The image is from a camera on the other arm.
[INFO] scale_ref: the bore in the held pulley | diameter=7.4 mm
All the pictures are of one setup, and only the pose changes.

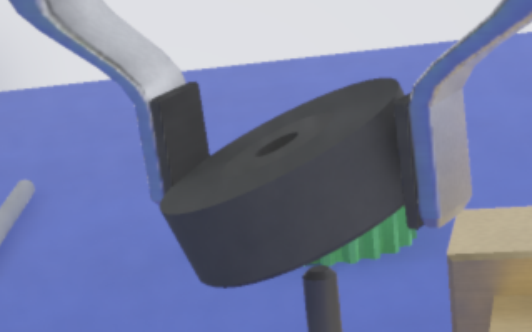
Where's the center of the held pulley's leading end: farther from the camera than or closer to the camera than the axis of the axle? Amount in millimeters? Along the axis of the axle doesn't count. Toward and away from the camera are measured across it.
farther, 1 mm
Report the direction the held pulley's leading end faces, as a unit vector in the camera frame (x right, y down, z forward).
[0.48, 0.84, 0.24]
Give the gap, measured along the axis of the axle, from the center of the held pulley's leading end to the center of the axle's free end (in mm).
8 mm

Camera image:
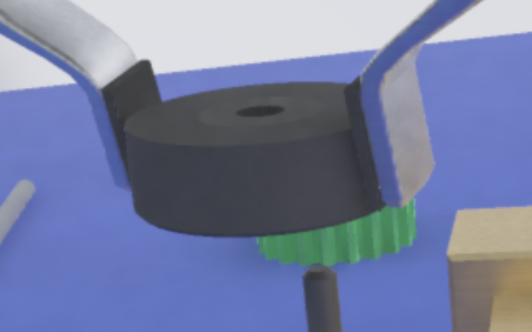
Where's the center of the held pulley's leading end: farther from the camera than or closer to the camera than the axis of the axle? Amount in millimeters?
closer, 1 mm
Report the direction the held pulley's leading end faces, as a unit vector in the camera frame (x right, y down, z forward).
[0.10, 0.94, 0.32]
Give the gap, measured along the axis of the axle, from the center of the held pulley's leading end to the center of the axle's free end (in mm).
13 mm

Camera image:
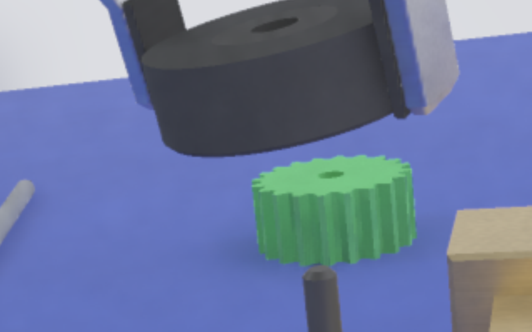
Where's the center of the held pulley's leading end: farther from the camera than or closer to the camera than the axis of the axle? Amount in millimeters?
farther, 1 mm
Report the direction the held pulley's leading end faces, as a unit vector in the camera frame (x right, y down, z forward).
[0.25, 0.91, 0.33]
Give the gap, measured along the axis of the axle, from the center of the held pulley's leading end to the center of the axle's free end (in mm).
25 mm

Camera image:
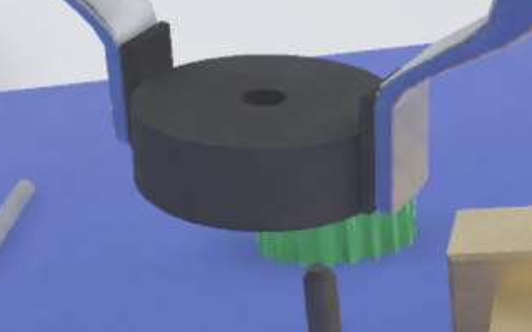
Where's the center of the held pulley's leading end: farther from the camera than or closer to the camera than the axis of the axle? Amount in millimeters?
farther, 7 mm
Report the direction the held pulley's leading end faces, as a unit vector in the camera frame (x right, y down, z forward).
[0.03, 0.88, 0.47]
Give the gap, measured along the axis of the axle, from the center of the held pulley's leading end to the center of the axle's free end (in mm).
14 mm

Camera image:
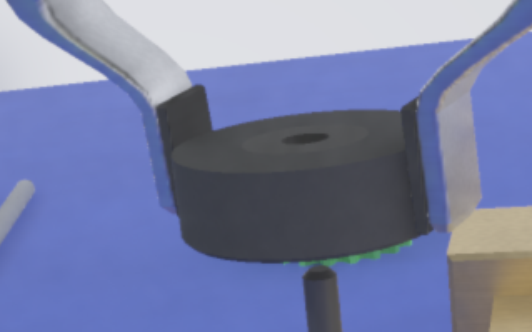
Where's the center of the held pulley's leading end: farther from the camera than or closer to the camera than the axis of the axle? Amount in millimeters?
0 mm
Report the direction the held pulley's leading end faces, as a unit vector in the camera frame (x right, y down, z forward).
[0.13, 0.95, 0.29]
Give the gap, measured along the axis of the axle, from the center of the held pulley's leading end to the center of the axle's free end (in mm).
7 mm
